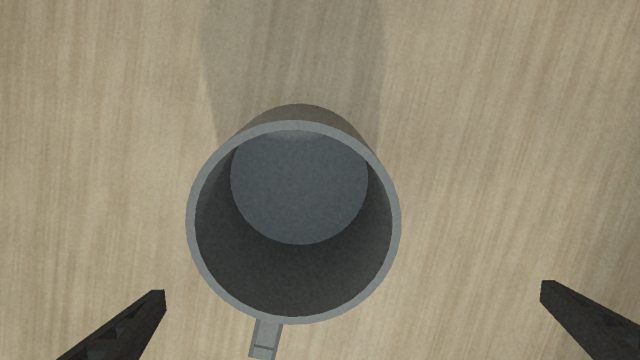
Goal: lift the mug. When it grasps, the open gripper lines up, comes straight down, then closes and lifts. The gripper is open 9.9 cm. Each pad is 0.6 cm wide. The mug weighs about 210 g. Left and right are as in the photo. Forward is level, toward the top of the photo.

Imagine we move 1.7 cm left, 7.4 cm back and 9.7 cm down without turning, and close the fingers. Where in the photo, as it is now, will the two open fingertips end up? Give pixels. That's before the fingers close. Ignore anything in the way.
(204, 337) and (397, 332)

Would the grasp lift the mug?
No
